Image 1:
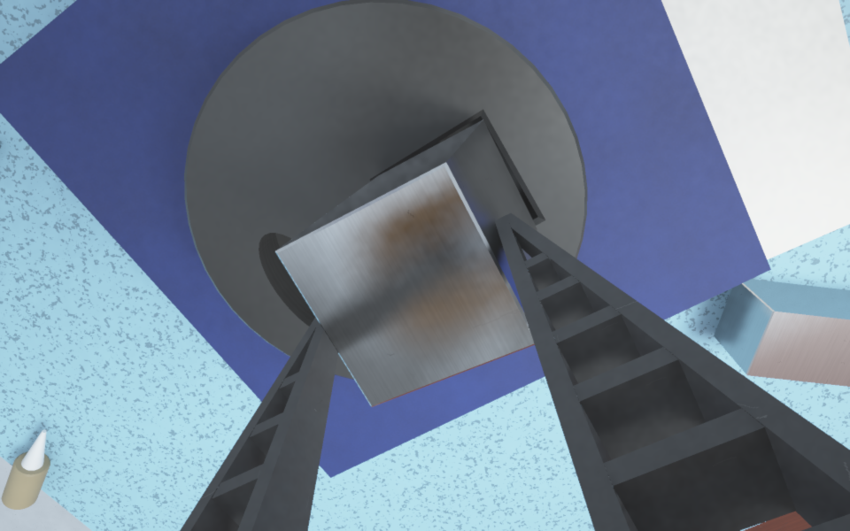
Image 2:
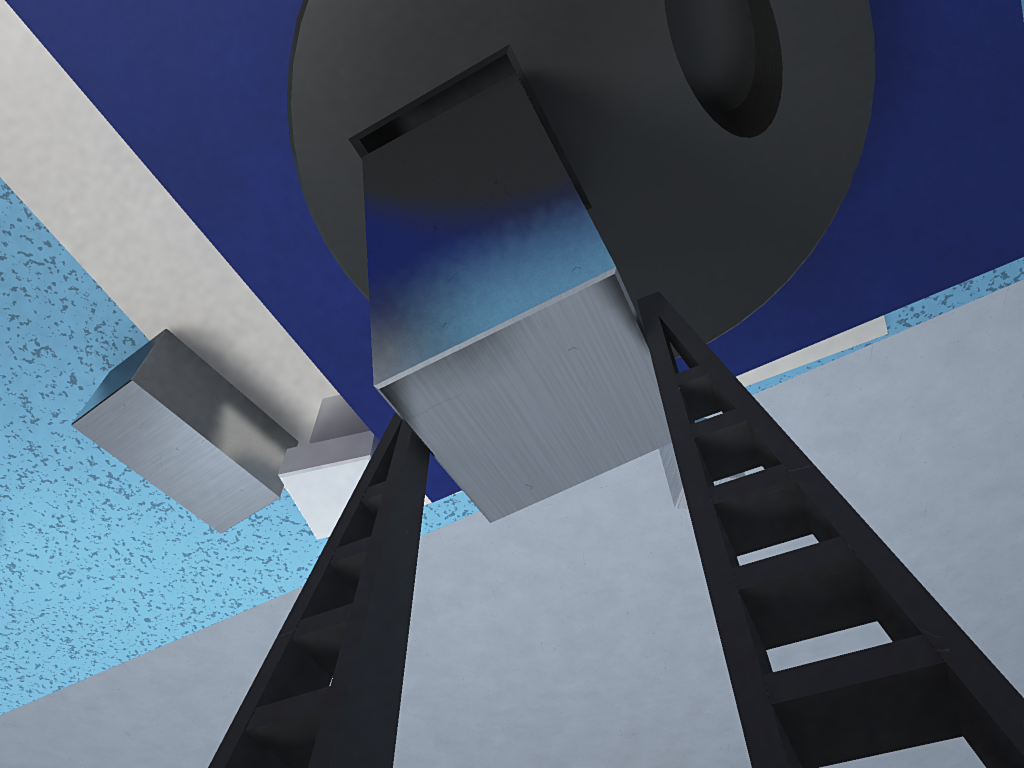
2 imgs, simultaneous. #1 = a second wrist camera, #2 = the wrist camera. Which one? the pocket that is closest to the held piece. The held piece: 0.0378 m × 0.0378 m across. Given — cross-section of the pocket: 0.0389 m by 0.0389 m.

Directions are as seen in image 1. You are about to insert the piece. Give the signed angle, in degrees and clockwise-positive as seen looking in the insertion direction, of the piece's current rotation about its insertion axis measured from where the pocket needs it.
+2.7°
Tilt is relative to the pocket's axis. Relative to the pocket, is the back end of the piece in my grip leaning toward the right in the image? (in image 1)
No
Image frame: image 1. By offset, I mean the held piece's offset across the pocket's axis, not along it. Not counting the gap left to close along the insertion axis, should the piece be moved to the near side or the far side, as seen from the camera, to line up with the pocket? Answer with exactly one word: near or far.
far
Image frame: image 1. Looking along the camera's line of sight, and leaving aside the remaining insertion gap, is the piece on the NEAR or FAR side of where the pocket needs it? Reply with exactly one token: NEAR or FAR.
NEAR
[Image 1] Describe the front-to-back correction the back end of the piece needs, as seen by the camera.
Leaning away from the camera
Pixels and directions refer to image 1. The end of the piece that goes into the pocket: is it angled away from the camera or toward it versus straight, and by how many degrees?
Away from the camera, 5.6°
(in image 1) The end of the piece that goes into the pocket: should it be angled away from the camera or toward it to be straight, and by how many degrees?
Toward the camera, 5.6°
